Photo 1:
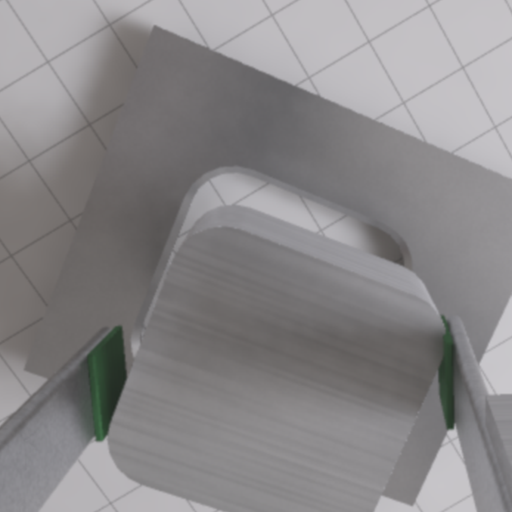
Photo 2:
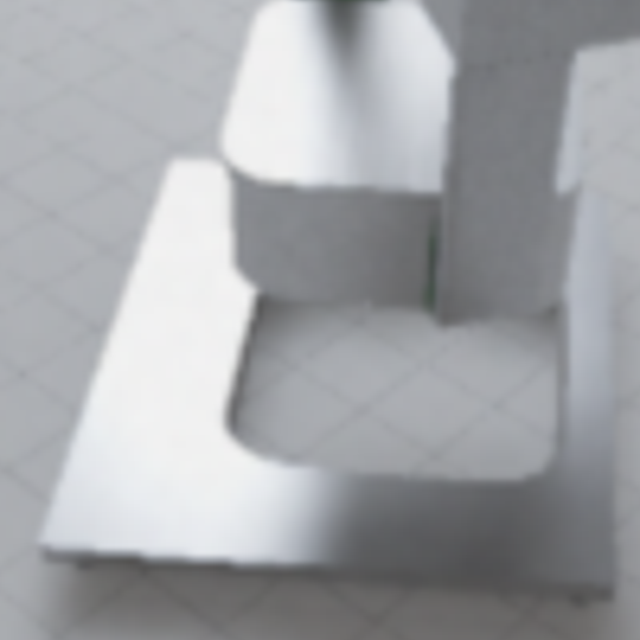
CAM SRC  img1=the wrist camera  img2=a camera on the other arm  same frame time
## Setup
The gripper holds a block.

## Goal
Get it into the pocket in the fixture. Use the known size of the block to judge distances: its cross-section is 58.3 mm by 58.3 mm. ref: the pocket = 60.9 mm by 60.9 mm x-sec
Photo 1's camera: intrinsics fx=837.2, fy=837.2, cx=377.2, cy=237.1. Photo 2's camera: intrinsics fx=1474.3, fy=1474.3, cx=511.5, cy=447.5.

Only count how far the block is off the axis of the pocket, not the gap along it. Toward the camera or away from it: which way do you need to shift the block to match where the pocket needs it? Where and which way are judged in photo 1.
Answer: Toward
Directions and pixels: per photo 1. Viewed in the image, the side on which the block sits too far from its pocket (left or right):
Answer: Right
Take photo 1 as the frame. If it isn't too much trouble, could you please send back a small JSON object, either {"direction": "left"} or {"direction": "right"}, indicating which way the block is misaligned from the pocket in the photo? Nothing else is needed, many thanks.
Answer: {"direction": "right"}
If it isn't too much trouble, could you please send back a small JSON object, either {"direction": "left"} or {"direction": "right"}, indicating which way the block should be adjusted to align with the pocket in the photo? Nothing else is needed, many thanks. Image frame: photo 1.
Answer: {"direction": "left"}
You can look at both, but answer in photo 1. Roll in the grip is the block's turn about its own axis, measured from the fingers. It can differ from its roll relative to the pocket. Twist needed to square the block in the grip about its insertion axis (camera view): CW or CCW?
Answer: CCW
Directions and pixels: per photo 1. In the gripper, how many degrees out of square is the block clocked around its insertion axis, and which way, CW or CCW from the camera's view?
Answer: 24° CW
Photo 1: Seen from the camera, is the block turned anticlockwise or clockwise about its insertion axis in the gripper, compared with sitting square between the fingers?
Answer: Clockwise
